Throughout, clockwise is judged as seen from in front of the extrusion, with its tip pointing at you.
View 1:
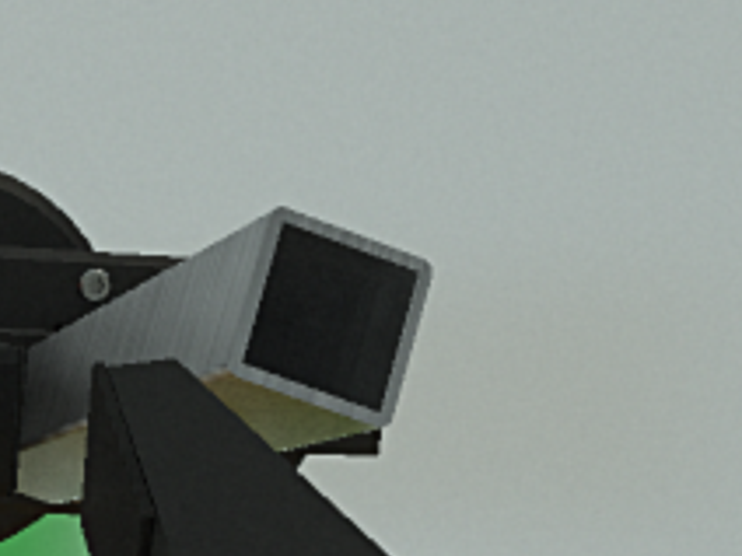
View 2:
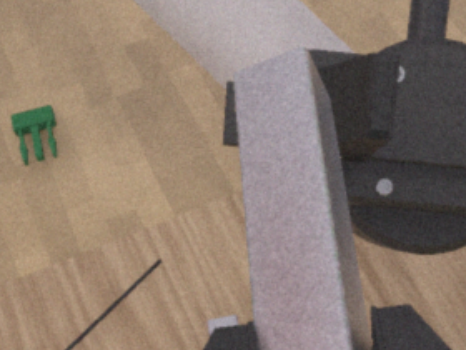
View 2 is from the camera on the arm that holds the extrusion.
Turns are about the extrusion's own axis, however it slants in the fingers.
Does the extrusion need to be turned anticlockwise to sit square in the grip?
Yes
